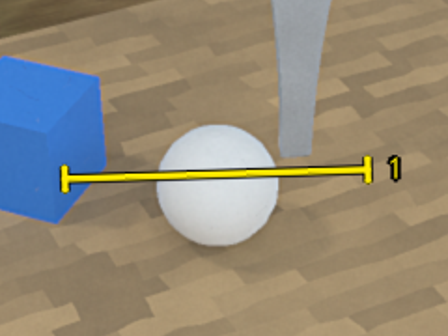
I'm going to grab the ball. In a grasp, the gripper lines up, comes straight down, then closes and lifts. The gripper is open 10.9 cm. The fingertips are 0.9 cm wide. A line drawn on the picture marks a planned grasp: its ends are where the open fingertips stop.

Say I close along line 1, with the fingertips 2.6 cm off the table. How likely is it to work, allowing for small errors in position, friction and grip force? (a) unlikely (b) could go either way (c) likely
c
